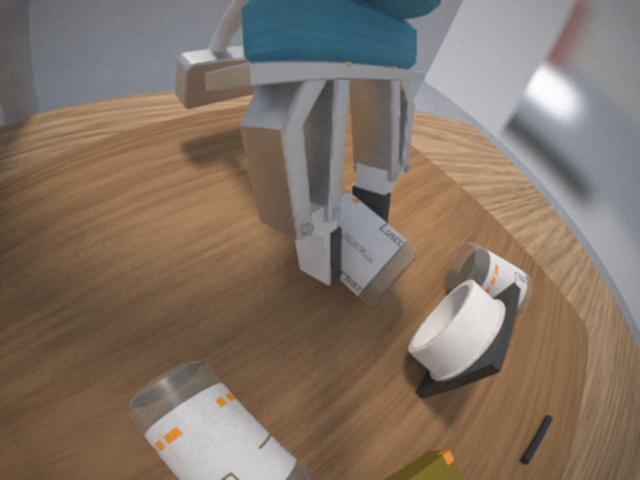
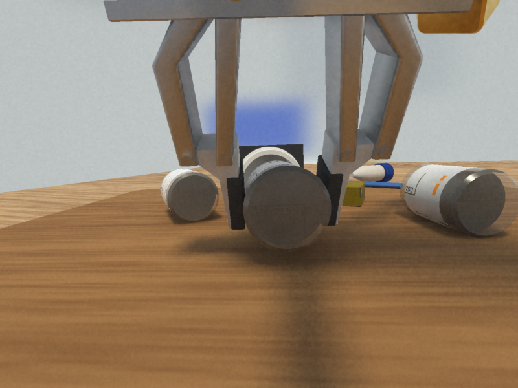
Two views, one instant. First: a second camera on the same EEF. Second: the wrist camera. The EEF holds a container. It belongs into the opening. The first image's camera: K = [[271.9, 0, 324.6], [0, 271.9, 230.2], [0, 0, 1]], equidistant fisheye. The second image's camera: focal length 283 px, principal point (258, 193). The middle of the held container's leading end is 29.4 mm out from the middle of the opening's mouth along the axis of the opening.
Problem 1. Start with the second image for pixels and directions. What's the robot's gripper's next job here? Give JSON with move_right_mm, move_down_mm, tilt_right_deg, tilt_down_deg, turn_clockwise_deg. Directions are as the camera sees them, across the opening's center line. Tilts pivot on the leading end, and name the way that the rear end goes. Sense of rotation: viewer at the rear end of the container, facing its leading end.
{"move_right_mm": -1.3, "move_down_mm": -1.3, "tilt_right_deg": 0, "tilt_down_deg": 0, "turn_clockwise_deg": 0}
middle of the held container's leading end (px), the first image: (395, 280)
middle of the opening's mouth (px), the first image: (440, 315)
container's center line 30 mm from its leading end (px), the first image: (351, 240)
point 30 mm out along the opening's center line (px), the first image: (397, 276)
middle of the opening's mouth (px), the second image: (270, 183)
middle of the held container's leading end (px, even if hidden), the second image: (276, 190)
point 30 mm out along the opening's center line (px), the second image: (274, 188)
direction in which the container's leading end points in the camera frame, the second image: [-0.02, -0.15, 0.99]
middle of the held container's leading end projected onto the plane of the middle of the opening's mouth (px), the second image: (272, 184)
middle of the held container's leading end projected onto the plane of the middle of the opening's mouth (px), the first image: (438, 318)
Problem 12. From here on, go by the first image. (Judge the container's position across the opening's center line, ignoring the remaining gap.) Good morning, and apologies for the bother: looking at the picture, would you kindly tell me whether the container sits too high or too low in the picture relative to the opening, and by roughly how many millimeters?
Too low, by 1.8 mm
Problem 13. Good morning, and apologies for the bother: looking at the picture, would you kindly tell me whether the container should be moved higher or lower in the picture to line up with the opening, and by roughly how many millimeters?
Higher, by 1.8 mm
